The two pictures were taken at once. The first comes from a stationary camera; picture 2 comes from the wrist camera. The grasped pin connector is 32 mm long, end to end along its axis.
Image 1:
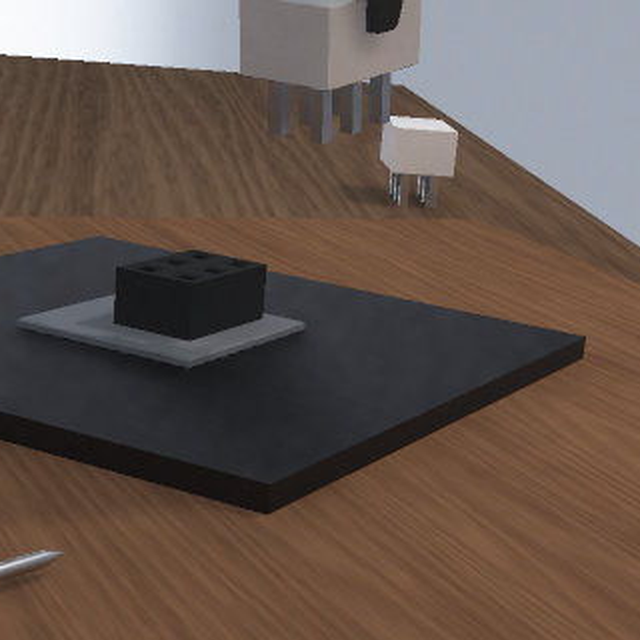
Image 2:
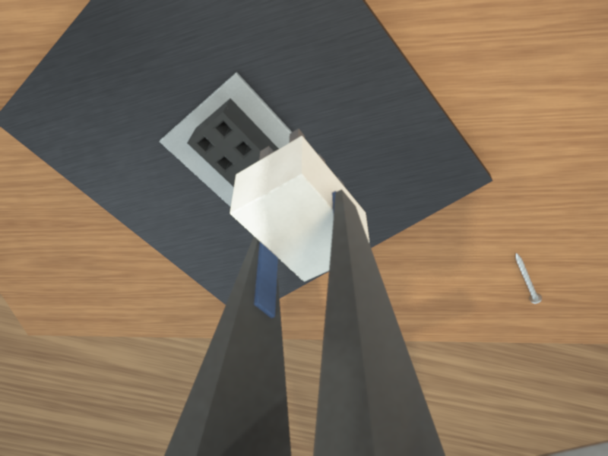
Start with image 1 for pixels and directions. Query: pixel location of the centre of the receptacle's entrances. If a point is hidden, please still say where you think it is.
(193, 265)
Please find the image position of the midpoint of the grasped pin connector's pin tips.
(329, 127)
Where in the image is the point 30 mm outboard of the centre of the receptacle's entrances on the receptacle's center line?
(200, 149)
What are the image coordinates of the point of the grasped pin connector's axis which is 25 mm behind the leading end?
(331, 20)
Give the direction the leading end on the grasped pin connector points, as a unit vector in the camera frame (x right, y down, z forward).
[-0.02, 0.90, 0.43]
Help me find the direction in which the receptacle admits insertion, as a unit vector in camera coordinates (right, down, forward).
[-0.09, 0.95, 0.31]
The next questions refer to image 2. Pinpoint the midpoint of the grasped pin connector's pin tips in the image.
(303, 167)
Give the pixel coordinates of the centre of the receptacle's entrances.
(233, 156)
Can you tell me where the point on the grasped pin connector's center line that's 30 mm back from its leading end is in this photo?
(303, 228)
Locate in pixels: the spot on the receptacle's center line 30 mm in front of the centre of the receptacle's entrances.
(218, 195)
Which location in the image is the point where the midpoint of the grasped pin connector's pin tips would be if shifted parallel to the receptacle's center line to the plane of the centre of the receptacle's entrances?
(312, 115)
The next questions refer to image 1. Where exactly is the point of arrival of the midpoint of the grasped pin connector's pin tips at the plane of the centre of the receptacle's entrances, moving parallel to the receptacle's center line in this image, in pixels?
(314, 297)
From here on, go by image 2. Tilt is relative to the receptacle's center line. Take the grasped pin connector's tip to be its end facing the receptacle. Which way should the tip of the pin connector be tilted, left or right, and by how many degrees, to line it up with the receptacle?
Right, 6.9 degrees
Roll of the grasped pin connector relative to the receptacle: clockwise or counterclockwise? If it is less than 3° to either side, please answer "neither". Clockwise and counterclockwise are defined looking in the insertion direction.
clockwise
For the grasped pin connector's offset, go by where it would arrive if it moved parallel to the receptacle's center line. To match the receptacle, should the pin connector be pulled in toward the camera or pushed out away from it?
Pushed out
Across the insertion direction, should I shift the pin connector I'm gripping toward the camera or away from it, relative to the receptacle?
I should shift it away from the camera.
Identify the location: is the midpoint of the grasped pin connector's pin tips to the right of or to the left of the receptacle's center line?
right
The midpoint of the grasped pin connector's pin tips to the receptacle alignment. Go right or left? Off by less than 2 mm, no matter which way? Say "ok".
left
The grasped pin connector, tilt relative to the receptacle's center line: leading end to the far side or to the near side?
near side
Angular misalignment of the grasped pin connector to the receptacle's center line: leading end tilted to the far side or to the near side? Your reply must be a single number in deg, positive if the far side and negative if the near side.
-4.3
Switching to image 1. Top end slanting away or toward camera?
toward
